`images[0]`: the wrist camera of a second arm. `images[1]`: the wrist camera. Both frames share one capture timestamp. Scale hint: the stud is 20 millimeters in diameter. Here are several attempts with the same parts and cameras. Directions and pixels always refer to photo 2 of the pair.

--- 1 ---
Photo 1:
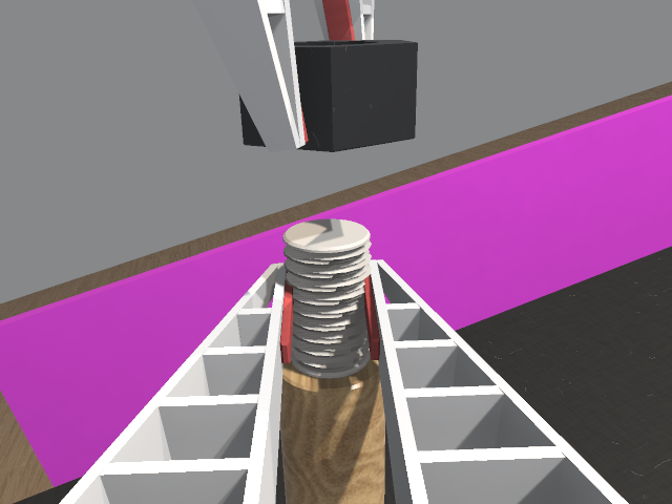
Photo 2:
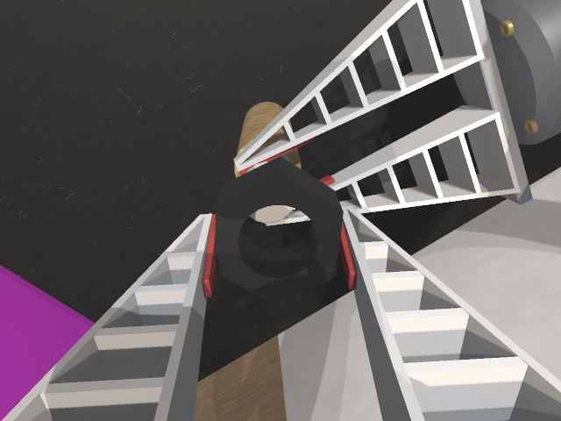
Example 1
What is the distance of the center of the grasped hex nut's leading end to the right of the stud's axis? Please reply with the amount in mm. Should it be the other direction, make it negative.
2.4
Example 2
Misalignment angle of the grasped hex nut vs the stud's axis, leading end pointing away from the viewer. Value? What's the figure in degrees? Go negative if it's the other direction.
0.0
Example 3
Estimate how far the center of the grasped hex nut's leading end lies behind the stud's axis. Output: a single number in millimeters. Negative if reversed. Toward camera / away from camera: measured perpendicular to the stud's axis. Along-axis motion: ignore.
-1.8
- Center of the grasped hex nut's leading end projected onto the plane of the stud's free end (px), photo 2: (275, 192)
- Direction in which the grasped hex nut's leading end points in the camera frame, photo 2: [-0.03, -0.37, 0.93]

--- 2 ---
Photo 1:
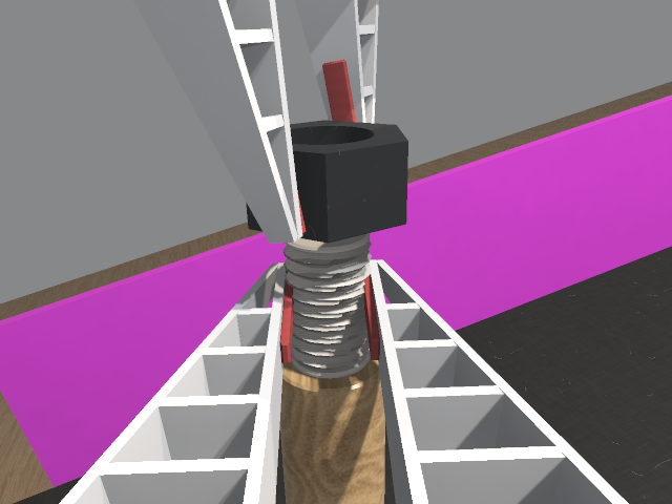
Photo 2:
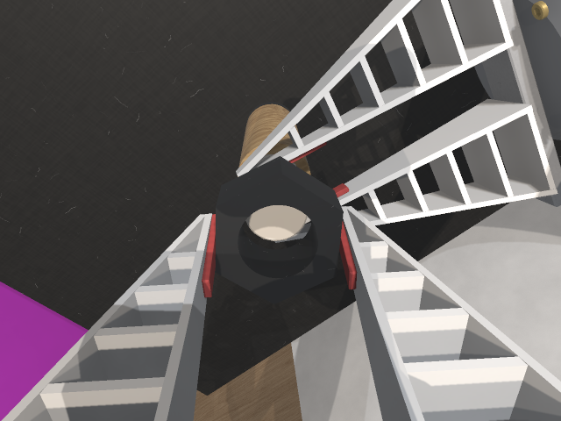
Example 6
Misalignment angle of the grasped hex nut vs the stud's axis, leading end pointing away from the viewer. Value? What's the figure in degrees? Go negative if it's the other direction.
0.0
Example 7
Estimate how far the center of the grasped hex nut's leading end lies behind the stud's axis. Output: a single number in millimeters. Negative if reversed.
-0.3
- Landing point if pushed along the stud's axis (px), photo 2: (276, 211)
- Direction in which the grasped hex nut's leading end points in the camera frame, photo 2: [-0.03, -0.37, 0.93]

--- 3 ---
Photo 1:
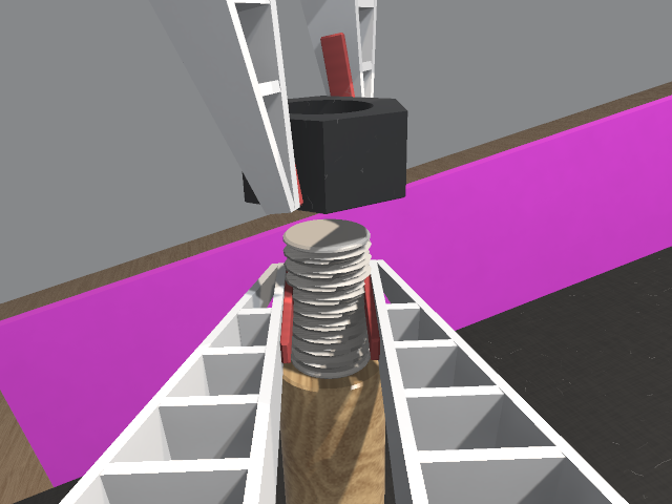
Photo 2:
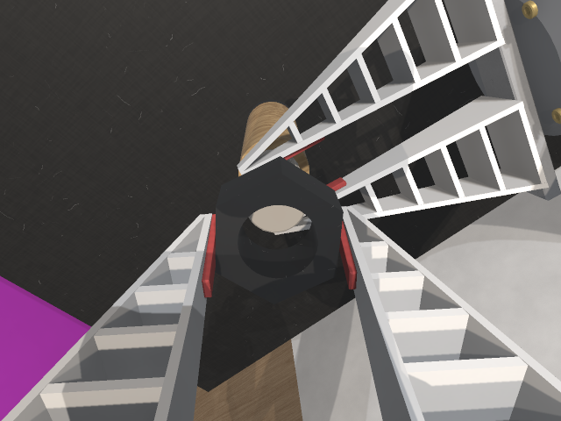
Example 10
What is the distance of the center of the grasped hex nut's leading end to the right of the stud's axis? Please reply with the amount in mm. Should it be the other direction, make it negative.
0.0
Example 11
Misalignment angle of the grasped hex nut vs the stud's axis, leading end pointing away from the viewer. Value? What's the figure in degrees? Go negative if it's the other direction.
0.0
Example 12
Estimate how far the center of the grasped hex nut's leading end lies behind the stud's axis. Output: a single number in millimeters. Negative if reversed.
0.0
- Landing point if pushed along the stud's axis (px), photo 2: (275, 205)
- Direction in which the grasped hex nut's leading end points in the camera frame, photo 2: [-0.03, -0.37, 0.93]

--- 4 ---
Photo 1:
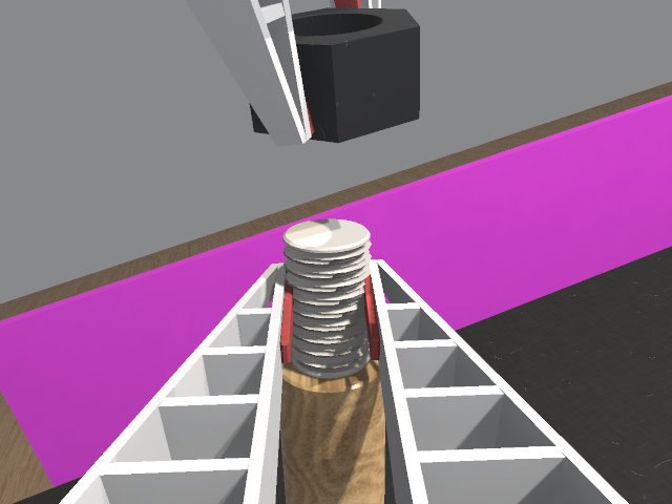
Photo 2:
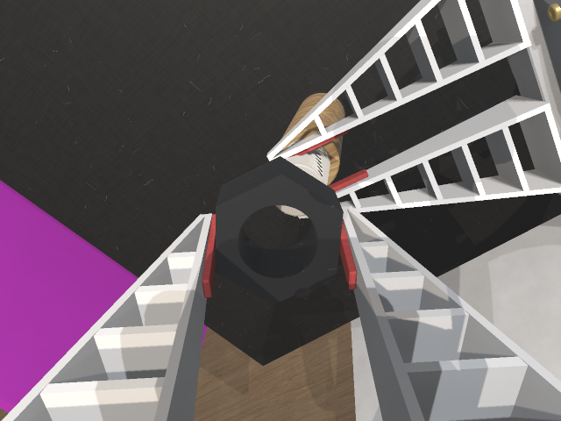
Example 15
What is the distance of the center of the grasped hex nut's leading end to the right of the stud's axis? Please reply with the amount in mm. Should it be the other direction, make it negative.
-3.1
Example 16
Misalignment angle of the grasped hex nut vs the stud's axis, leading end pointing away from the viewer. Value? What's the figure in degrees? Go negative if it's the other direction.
4.8
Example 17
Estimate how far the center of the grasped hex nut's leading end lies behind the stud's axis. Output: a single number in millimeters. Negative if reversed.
-0.6
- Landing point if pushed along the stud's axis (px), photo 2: (288, 186)
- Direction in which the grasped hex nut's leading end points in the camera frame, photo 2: [-0.03, -0.37, 0.93]

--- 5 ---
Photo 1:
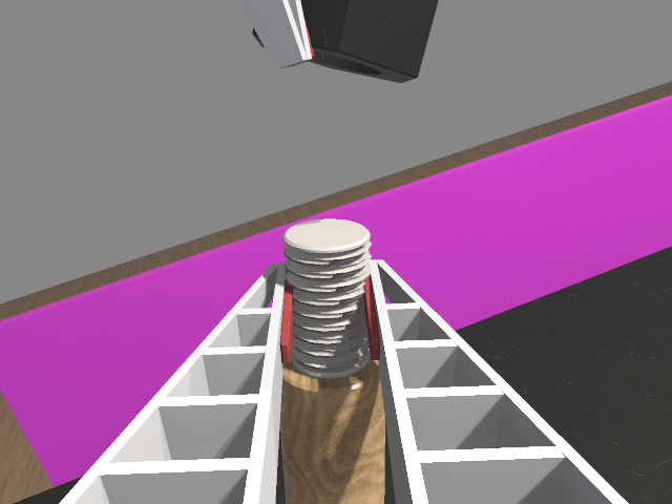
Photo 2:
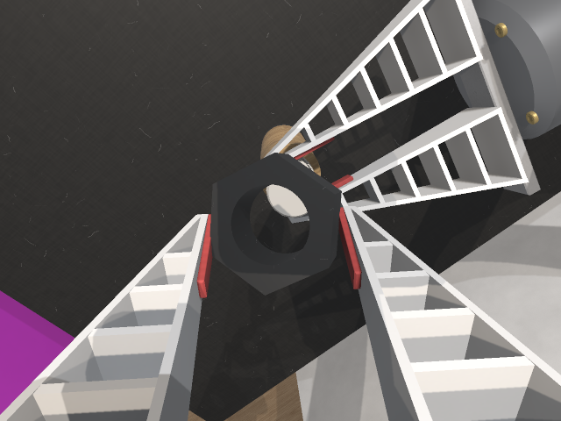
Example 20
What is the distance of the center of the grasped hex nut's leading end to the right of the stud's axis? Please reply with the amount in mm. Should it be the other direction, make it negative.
-4.6
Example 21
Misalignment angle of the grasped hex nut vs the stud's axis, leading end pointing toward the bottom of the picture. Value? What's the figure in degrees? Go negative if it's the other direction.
9.9
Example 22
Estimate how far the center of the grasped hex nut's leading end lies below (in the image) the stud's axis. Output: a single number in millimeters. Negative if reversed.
-0.6
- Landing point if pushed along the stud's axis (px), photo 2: (281, 190)
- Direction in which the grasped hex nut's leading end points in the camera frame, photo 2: [0.23, -0.09, 0.97]
